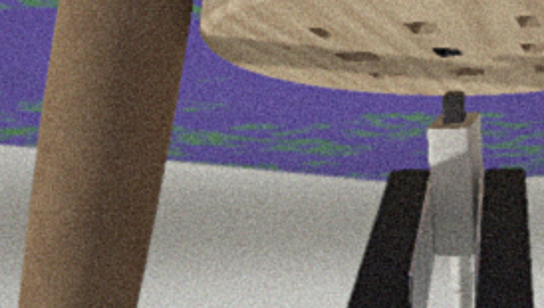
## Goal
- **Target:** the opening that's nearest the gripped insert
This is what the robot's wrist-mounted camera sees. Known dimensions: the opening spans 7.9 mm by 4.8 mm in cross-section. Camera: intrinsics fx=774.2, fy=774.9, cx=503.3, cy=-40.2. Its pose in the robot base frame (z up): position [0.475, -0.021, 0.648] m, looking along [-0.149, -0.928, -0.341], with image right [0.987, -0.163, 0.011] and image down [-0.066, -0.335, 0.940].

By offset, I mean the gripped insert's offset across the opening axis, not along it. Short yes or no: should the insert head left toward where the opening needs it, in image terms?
Yes
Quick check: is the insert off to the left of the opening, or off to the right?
It's off to the right.
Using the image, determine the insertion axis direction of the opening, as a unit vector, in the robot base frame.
[0.00, 0.00, -1.00]
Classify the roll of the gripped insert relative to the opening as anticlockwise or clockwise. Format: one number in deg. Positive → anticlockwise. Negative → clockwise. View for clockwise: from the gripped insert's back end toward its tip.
-2
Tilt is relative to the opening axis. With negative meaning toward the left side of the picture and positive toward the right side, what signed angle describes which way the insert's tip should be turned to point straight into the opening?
+3°
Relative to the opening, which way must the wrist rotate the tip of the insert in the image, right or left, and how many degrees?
Right, 3 degrees
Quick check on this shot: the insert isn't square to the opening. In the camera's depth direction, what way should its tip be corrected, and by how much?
Away from the camera, 20°
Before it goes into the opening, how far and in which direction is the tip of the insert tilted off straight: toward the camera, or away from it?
20° toward the camera
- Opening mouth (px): (448, 52)
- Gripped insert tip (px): (453, 93)
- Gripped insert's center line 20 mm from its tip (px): (458, 193)
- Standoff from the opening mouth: 8.3 mm
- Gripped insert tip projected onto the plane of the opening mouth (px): (454, 52)
